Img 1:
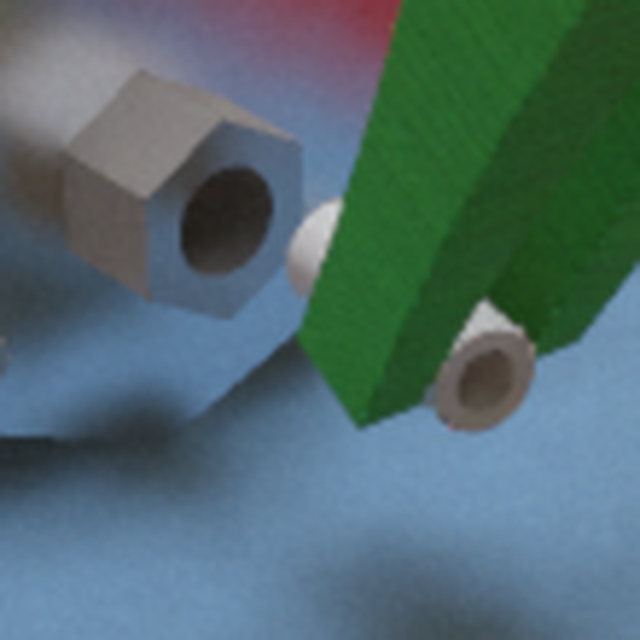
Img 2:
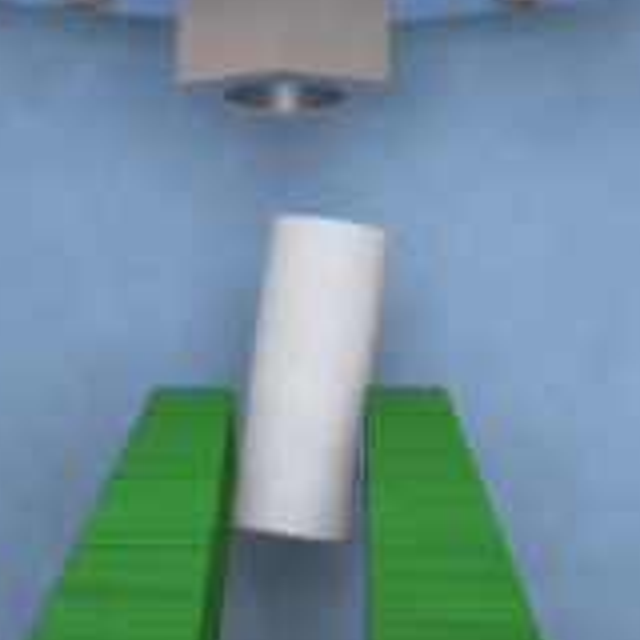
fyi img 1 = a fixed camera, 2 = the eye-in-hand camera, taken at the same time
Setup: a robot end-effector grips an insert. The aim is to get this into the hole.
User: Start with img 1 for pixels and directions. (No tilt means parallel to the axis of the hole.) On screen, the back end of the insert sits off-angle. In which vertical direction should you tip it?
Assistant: Up

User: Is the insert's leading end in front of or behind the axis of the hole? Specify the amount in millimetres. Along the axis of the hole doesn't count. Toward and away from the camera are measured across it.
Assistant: 2.7 mm behind

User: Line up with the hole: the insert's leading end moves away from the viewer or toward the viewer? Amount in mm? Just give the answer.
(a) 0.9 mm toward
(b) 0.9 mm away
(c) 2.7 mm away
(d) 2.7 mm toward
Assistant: d

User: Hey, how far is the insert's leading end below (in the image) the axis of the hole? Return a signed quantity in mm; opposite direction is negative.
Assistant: -2.4

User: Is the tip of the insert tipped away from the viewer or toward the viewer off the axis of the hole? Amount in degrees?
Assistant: 5° away

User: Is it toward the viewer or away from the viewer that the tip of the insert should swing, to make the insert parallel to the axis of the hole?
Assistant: toward
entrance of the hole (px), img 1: [226, 221]
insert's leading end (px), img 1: [336, 252]
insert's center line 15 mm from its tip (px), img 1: [427, 330]
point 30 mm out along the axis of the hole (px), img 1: [448, 353]
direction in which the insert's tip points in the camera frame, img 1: [-0.48, -0.54, 0.69]
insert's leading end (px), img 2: [330, 226]
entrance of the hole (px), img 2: [285, 96]
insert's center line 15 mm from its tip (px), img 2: [304, 413]
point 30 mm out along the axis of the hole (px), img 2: [284, 473]
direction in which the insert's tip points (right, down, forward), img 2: [0.14, -0.99, 0.02]
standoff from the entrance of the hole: 10.4 mm
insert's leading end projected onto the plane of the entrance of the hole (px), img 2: [330, 96]
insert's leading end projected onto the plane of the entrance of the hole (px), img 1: [261, 208]
